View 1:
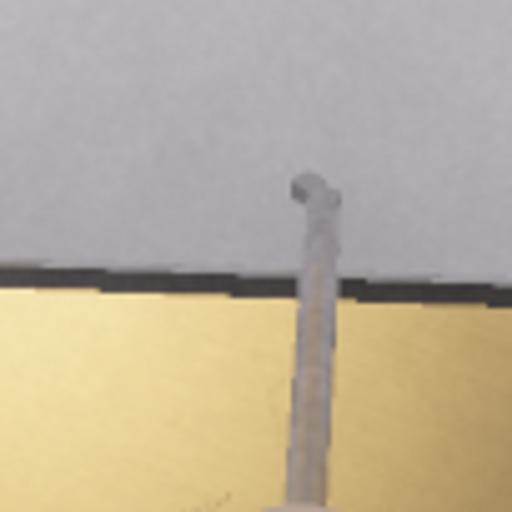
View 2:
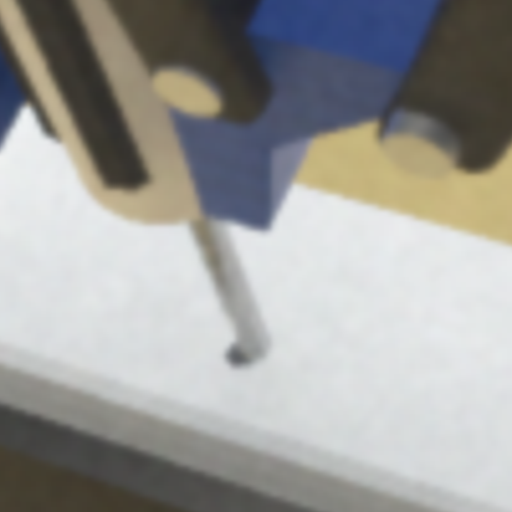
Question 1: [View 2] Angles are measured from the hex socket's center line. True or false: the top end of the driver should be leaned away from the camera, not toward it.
True
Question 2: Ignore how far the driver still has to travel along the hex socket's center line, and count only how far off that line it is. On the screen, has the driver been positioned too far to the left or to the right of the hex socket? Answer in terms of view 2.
It has been positioned too far to the right.
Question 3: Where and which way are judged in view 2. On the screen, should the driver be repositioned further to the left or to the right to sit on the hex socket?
It should be repositioned further to the left.
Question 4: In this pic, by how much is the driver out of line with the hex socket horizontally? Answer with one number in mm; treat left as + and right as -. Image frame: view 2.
-1.3 mm
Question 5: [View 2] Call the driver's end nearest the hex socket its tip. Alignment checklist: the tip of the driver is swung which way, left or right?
right
